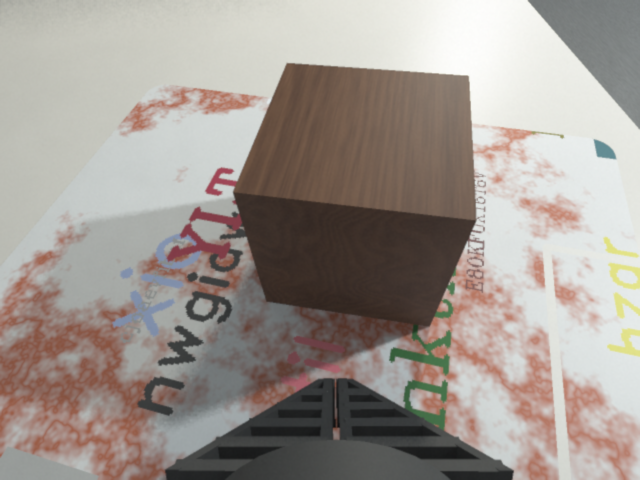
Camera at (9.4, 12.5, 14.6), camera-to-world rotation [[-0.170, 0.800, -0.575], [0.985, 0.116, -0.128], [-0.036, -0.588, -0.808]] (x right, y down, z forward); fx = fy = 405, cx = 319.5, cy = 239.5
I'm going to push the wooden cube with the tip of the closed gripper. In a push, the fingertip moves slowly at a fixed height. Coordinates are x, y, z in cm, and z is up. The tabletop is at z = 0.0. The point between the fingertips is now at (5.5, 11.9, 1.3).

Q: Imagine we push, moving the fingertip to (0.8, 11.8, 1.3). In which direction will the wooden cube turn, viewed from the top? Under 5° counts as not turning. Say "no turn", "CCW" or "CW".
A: no turn

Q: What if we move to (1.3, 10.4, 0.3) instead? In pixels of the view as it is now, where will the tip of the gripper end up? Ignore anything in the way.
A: (313, 281)

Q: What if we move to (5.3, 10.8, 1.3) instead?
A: (302, 374)
